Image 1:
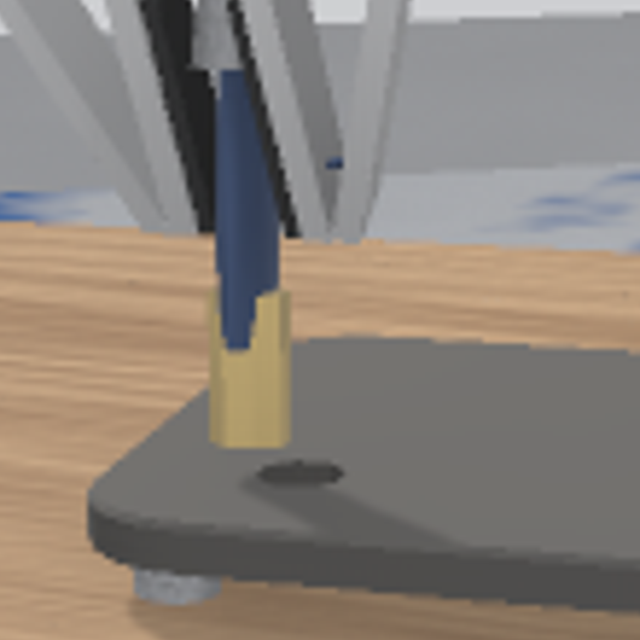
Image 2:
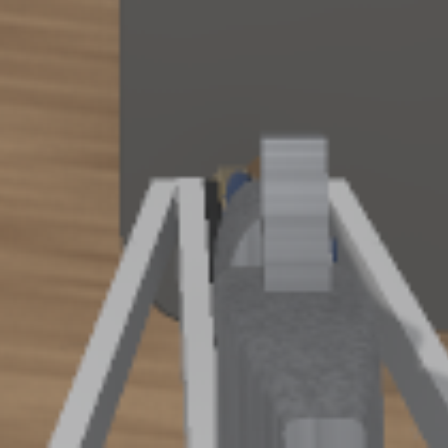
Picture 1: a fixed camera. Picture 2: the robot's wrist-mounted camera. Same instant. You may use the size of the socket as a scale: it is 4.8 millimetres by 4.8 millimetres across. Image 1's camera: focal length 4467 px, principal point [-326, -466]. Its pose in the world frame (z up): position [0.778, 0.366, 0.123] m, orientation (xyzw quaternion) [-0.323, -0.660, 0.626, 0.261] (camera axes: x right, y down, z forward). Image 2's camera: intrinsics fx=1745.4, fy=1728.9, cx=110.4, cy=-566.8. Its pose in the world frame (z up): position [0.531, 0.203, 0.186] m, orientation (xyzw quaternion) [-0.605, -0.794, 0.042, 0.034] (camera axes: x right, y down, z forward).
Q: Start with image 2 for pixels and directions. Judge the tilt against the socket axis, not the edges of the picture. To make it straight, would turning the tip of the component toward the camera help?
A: Yes
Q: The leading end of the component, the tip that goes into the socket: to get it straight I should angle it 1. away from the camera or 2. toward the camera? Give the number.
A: 2
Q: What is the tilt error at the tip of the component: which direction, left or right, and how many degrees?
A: Left, 2°
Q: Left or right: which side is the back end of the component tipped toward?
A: Right
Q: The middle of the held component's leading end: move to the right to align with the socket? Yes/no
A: yes
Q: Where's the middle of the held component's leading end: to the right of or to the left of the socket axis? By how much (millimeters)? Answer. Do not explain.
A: 2.8 mm left
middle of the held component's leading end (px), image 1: [250, 442]
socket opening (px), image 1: [301, 473]
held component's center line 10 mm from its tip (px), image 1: [248, 266]
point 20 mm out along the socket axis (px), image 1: [283, 126]
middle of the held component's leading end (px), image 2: [232, 197]
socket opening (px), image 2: [269, 189]
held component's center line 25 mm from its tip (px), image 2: [262, 286]
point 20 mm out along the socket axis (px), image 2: [297, 289]
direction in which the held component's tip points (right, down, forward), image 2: [0.00, 0.21, 0.98]
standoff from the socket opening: 1.7 mm
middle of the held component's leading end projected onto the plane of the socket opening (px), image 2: [231, 190]
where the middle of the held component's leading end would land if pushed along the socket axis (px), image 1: [252, 470]
